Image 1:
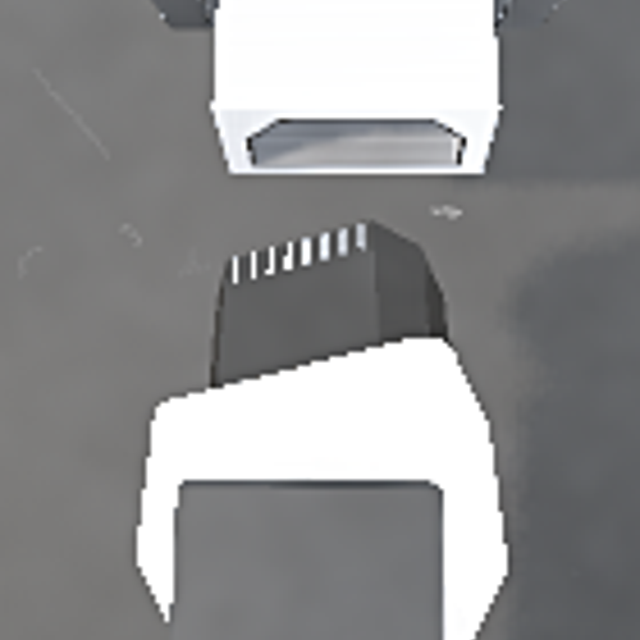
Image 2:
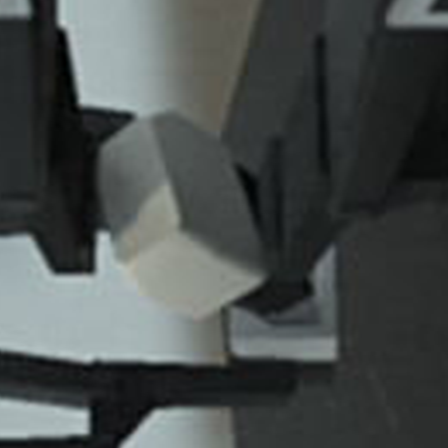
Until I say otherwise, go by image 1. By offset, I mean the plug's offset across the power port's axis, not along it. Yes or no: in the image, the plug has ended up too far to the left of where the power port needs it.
Yes
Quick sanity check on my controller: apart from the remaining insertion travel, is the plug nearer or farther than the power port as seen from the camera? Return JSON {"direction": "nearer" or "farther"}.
{"direction": "nearer"}
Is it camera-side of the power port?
Yes.
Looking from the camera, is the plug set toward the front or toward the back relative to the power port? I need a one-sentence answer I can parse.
It is set toward the front.
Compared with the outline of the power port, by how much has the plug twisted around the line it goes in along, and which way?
Anticlockwise, 19°.
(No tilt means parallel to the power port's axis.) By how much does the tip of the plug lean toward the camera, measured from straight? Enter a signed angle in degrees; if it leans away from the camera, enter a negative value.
-29°
